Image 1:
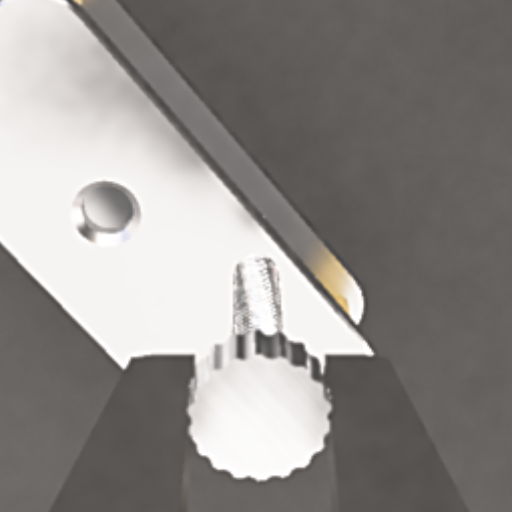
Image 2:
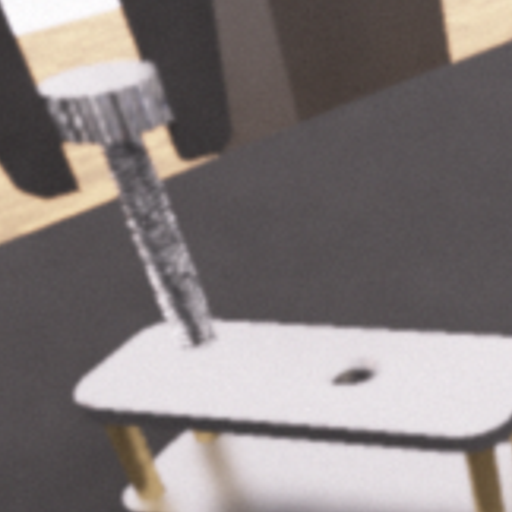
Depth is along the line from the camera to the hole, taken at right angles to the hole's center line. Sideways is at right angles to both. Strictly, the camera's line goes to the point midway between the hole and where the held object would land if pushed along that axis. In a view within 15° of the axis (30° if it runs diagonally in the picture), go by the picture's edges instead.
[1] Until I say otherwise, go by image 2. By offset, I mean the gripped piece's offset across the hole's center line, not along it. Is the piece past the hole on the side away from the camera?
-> No
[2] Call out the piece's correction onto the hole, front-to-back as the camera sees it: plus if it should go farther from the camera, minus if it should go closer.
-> +1.7 mm
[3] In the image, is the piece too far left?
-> Yes
